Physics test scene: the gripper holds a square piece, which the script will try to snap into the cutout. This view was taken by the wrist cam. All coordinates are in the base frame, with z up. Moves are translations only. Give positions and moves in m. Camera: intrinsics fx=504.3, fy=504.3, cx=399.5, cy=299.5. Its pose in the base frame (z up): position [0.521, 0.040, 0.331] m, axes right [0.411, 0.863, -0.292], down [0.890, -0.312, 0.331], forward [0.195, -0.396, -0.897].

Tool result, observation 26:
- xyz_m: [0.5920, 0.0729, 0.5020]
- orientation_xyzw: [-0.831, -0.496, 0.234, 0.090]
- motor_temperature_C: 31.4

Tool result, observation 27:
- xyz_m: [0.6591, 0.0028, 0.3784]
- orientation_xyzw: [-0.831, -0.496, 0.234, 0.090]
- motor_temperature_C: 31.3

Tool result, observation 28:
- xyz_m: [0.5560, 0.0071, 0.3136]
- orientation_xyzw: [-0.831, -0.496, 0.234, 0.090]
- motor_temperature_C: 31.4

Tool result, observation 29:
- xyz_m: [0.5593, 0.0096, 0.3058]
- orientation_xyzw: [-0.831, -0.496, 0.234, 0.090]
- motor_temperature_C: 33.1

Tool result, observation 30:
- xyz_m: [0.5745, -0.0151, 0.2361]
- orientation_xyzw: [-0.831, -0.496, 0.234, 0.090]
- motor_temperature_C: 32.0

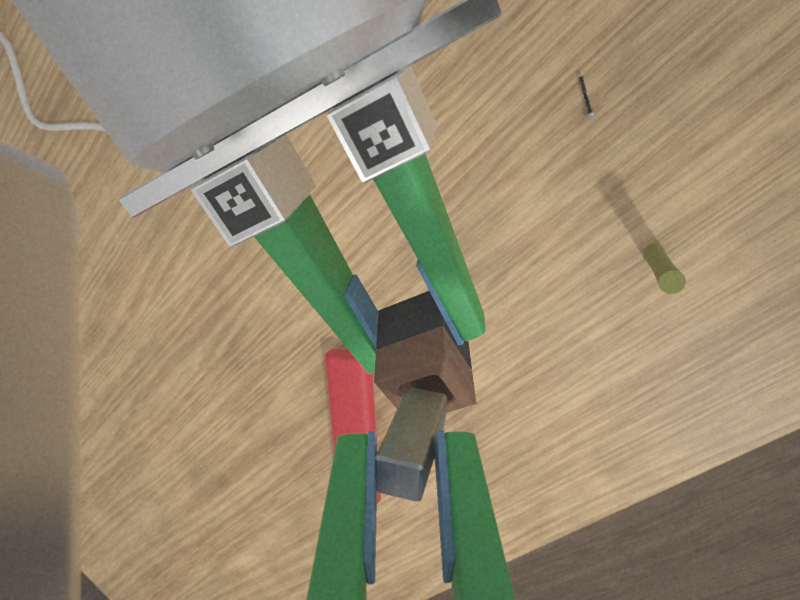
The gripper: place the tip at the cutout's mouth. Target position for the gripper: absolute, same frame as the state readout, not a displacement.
[0.5739, -0.0163, 0.2306]

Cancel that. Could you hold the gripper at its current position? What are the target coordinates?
[0.5745, -0.0151, 0.2361]
